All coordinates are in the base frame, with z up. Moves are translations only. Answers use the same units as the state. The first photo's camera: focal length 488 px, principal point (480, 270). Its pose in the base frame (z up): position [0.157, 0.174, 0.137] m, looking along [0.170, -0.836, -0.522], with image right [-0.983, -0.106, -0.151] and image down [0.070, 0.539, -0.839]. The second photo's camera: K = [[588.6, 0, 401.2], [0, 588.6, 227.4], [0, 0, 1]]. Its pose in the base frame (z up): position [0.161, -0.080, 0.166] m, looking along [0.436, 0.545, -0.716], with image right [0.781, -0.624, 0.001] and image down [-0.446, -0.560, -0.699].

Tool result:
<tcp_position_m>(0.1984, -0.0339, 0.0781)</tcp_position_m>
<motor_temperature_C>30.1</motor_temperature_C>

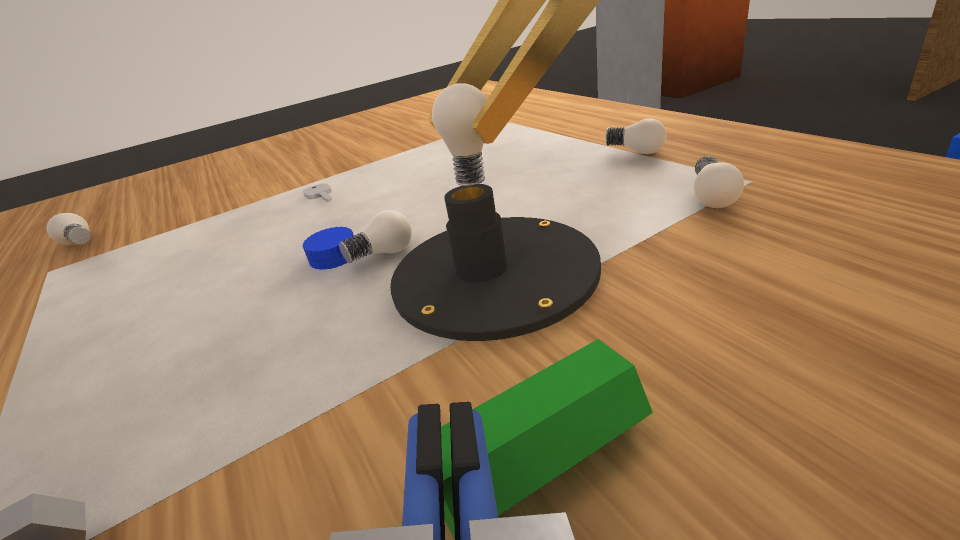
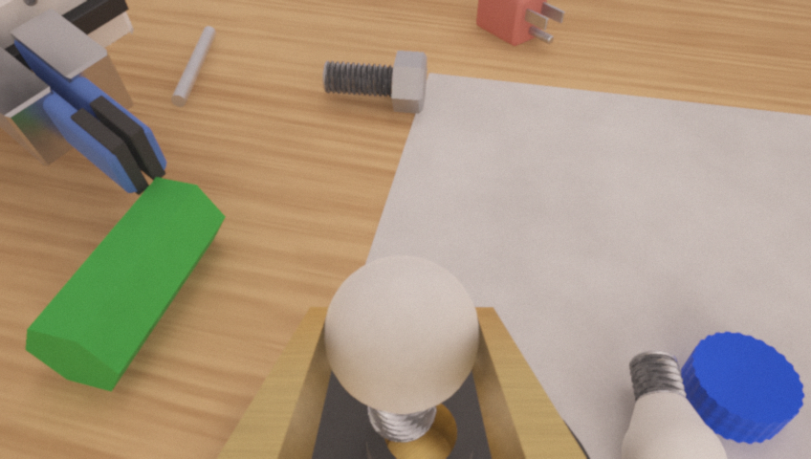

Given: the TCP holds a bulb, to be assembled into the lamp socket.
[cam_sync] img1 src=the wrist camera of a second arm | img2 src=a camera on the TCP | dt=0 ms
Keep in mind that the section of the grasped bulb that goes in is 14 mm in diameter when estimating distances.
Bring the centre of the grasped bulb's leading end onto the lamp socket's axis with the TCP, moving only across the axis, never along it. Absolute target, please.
(0.2010, -0.0370, 0.0781)
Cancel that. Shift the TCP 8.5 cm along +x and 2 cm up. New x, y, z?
(0.2834, -0.0339, 0.0981)
